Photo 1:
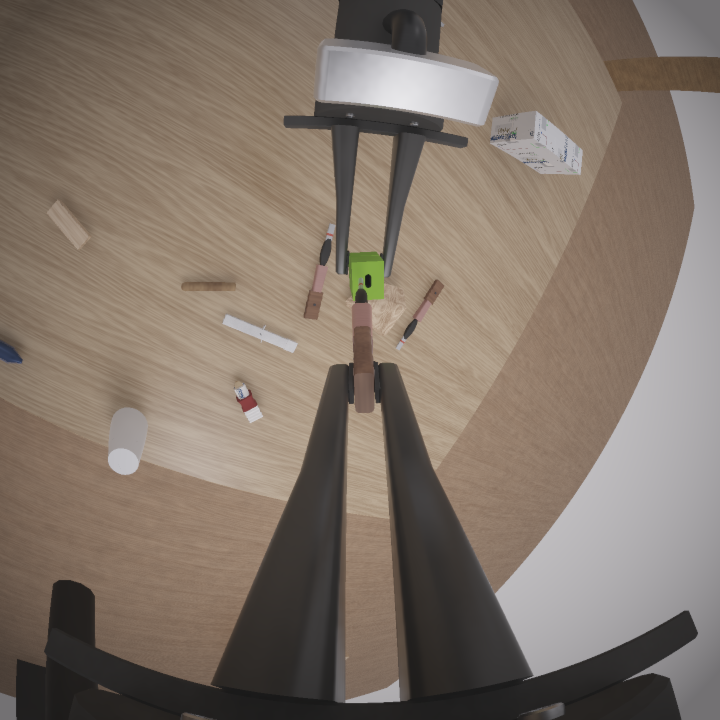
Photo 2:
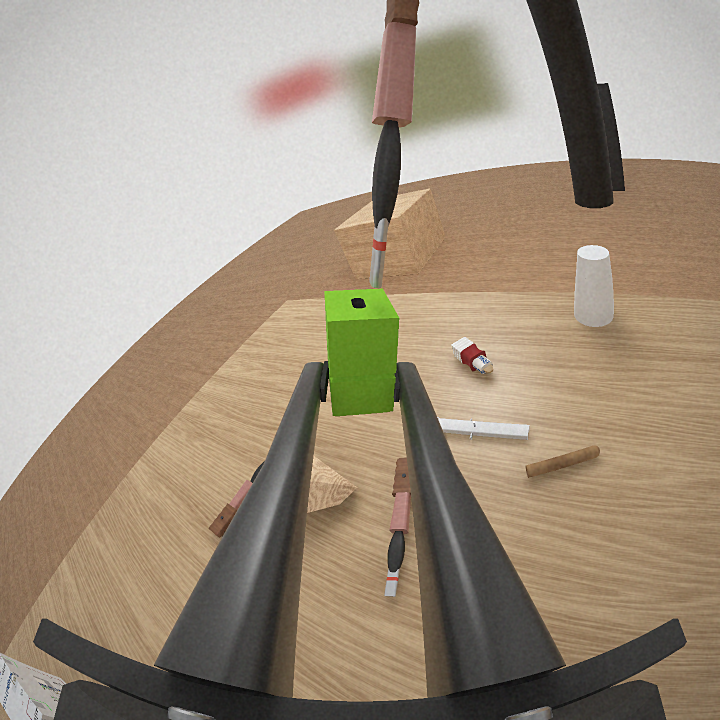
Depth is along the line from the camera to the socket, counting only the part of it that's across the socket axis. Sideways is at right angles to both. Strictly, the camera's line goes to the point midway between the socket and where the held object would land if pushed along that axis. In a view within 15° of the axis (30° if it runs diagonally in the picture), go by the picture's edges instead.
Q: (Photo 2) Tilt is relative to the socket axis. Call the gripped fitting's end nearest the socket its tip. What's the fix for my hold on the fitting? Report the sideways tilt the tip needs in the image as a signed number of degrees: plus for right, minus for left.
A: 4.7°
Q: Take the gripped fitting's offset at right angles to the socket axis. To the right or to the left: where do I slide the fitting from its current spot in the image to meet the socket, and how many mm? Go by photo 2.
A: To the left, 4.5 mm
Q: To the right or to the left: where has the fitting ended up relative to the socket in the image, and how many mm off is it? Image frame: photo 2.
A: To the right, 4.5 mm
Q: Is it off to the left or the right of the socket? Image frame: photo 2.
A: right
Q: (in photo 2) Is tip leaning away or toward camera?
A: toward
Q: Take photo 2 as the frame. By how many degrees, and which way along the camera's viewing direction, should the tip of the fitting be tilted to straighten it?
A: 3.3° away from the camera
